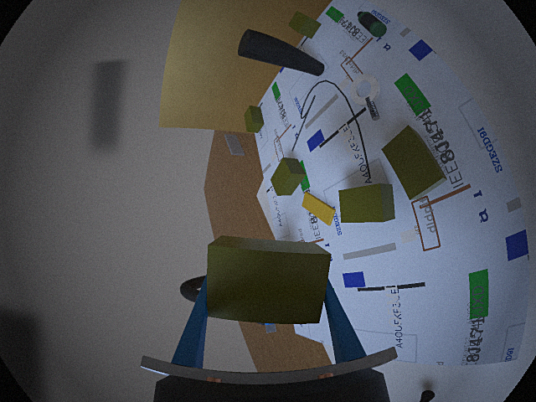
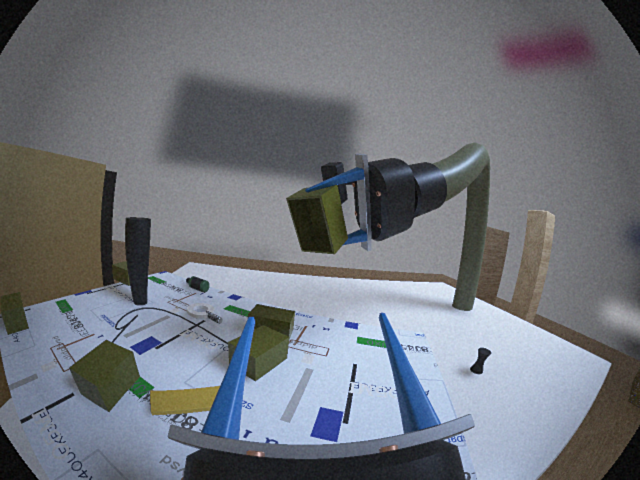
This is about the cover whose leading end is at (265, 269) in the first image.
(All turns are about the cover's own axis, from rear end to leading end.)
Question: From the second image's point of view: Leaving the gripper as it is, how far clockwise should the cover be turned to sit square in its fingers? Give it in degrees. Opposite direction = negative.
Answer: 7
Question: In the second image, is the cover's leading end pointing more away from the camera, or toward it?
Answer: toward
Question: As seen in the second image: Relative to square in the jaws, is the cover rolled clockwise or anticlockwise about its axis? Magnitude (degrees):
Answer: 7° anticlockwise
